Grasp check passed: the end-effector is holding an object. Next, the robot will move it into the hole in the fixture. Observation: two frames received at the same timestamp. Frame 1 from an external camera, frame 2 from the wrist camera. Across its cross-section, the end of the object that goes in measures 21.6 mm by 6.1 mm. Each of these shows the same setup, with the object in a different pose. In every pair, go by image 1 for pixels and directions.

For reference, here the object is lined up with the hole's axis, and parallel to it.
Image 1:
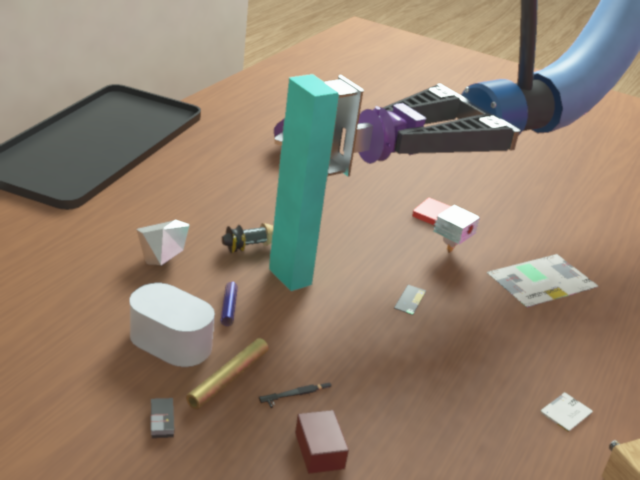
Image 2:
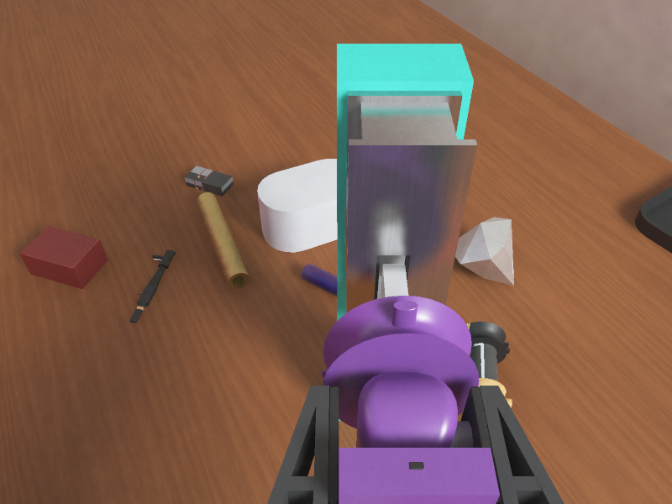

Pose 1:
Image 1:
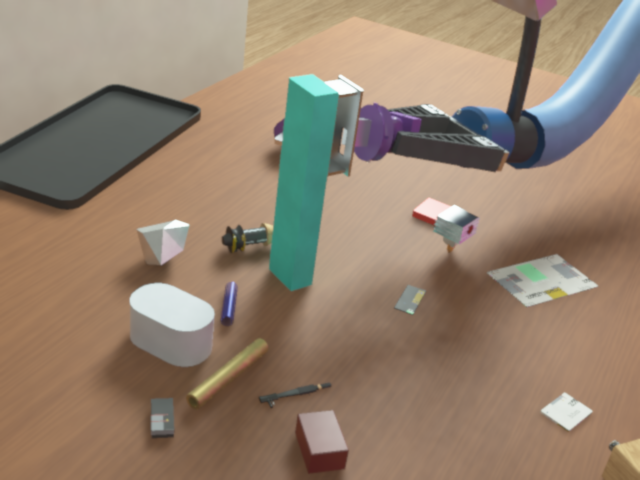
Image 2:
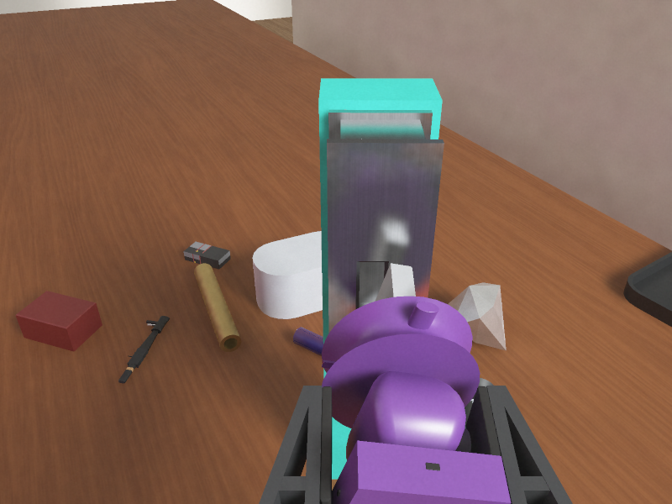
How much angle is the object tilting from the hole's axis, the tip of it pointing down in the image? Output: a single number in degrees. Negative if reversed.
-10.0

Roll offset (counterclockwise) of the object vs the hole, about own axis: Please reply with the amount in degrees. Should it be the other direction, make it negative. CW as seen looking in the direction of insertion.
-12.5

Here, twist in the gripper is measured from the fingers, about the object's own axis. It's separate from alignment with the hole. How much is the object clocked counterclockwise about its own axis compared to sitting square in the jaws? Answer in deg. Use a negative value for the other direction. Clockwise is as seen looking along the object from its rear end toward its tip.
-12.5

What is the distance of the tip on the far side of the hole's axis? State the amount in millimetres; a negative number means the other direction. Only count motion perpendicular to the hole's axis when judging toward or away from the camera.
2

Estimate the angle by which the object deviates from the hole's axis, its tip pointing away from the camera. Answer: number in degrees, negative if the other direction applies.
-6.4
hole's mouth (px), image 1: (345, 141)

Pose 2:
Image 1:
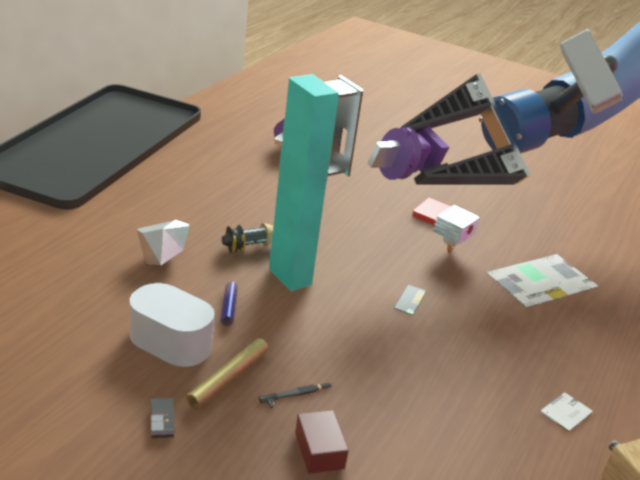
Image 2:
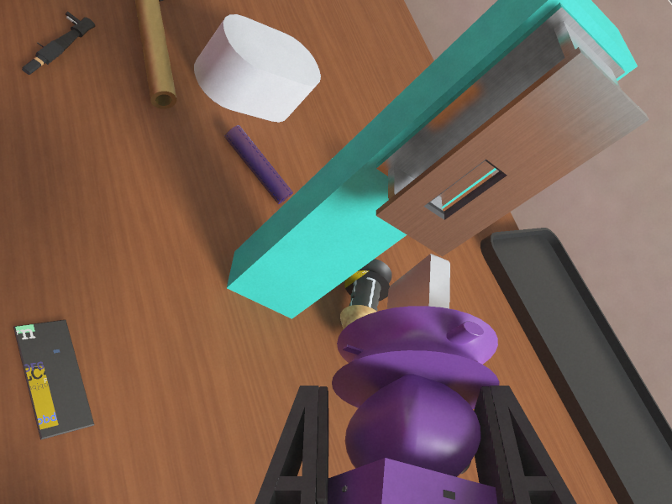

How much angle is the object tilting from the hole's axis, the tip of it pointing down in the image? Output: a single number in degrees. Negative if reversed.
-6.2

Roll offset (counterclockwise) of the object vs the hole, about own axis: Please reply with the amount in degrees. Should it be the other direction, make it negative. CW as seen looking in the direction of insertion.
11.2

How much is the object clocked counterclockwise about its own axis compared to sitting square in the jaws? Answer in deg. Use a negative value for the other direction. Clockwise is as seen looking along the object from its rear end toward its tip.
-26.7

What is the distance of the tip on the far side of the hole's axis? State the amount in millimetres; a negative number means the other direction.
2

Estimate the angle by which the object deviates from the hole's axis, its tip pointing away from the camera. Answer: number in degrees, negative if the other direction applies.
-4.9
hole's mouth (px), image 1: (345, 141)

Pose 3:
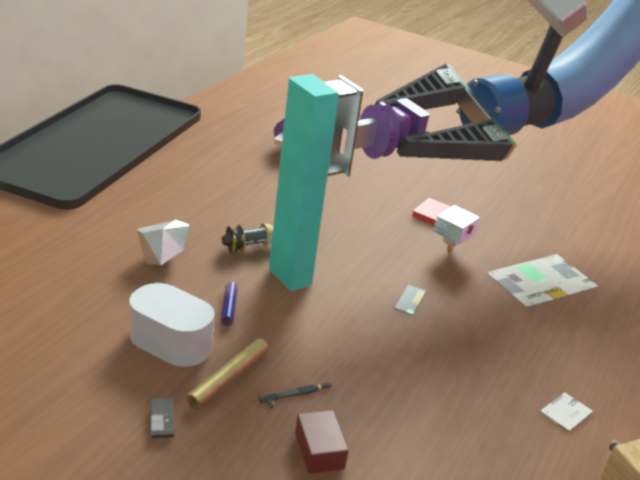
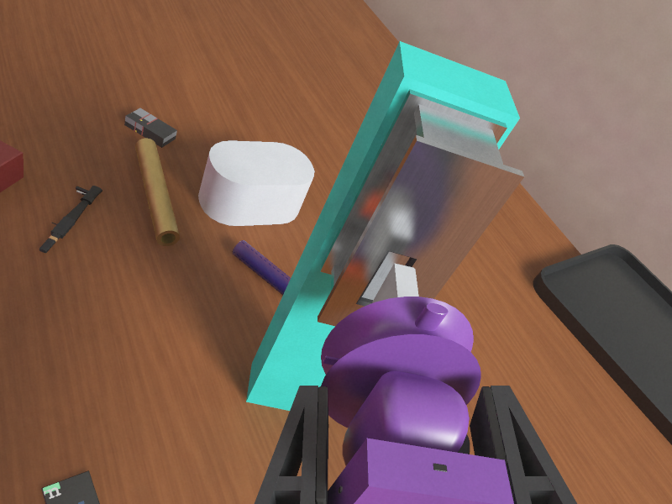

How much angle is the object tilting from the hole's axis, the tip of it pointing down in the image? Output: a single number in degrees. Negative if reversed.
0.5

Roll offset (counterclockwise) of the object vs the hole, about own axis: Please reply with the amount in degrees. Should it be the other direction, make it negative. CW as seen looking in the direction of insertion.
2.3

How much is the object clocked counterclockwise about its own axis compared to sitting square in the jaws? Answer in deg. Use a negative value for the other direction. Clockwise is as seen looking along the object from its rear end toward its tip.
-18.0

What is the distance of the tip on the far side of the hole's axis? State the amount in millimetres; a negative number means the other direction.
-2

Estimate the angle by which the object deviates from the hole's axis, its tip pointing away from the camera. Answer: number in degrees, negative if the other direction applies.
-1.0
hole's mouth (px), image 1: (345, 141)

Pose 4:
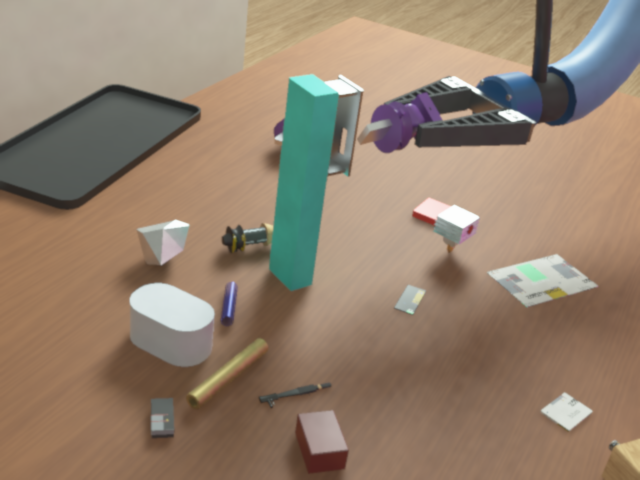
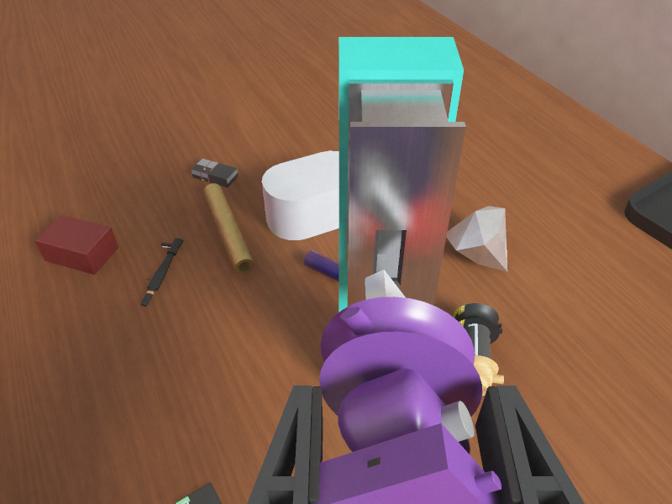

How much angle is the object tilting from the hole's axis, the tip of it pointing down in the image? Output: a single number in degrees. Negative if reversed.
3.5

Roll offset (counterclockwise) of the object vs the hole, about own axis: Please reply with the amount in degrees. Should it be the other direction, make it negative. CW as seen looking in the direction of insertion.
31.9

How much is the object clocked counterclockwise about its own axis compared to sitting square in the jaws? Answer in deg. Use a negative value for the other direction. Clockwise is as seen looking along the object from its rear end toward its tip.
31.9

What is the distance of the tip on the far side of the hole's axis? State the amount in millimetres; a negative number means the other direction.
-1

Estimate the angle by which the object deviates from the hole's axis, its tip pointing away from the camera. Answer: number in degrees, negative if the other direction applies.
2.3
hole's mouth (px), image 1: (345, 141)

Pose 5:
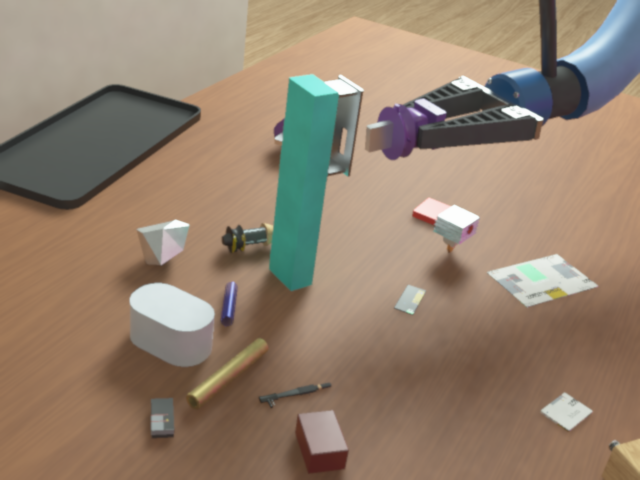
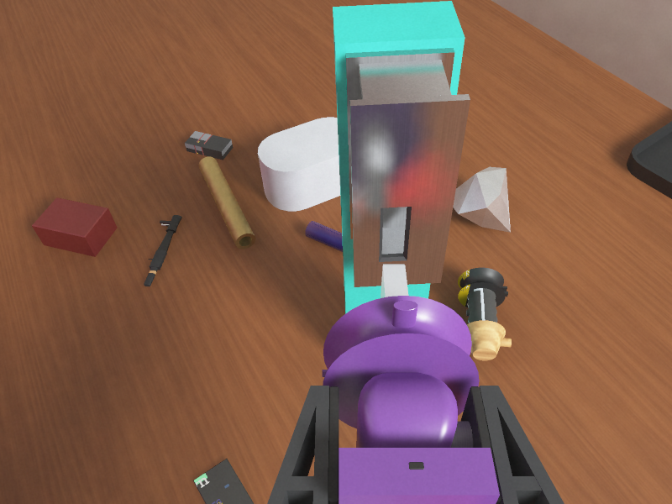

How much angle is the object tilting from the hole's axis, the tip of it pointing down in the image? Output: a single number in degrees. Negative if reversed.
2.5

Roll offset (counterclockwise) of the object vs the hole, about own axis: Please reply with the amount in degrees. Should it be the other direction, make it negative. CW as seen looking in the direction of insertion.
-1.9

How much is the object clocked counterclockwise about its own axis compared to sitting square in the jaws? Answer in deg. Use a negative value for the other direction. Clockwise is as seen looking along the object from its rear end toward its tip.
0.0

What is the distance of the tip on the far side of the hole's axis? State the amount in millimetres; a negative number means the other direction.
-2

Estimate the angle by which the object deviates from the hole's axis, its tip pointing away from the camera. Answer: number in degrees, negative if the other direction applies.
4.0
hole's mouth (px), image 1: (345, 141)
